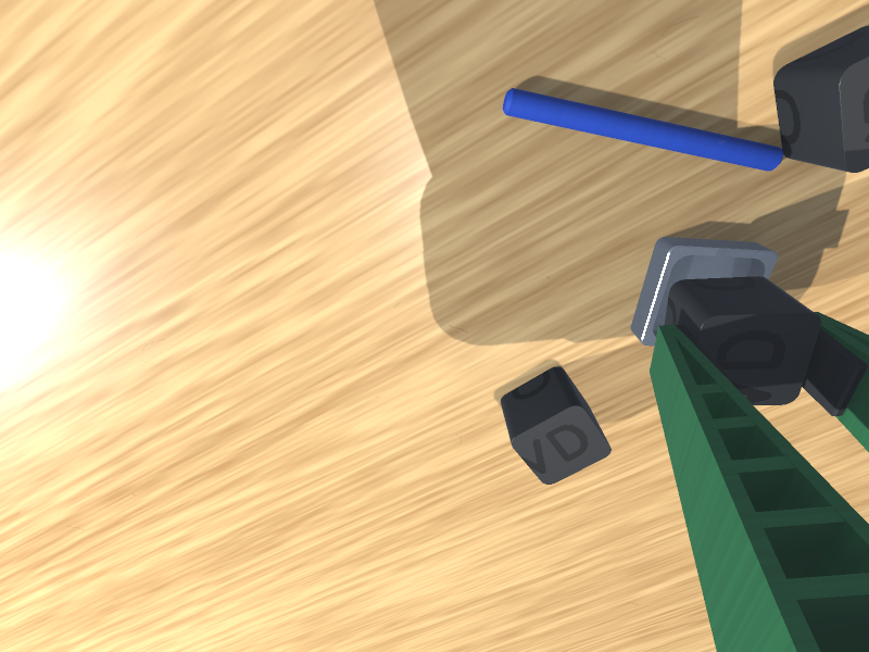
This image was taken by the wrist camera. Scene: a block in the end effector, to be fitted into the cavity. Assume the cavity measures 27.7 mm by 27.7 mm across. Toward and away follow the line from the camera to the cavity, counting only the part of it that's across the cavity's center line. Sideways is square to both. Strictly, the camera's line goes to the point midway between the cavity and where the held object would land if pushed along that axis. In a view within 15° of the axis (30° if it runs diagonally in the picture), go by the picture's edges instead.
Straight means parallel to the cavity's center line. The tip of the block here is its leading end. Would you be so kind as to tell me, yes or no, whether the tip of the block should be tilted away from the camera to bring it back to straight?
No
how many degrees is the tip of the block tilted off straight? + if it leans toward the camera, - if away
-7°
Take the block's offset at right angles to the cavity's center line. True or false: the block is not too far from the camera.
True
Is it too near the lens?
Yes
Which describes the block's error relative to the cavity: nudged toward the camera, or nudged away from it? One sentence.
It's nudged toward the camera.
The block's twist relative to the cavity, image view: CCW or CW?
CCW
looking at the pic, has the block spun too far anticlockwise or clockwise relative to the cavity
anticlockwise
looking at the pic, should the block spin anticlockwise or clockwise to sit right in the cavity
clockwise
